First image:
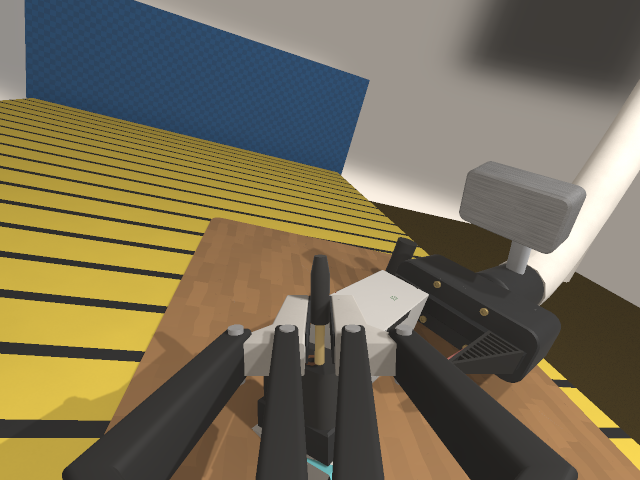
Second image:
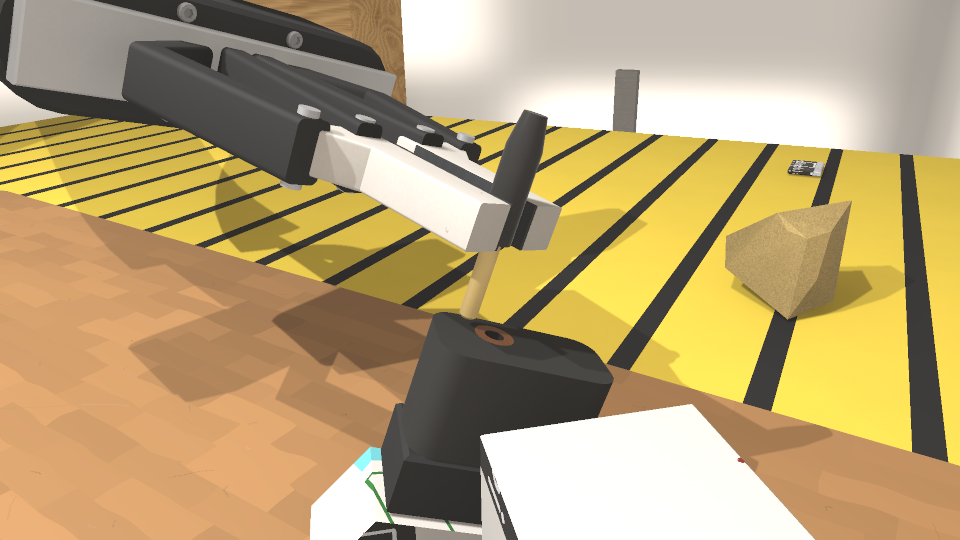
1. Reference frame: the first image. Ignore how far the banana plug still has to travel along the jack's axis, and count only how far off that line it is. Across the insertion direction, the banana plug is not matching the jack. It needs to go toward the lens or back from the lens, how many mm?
Back from the lens, 6.1 mm.
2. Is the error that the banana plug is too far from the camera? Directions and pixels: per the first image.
No
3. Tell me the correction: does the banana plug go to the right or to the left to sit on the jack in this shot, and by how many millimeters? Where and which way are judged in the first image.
To the left, 3.1 millimeters
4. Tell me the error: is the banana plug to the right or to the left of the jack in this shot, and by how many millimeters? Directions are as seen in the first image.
To the right, 3.1 millimeters
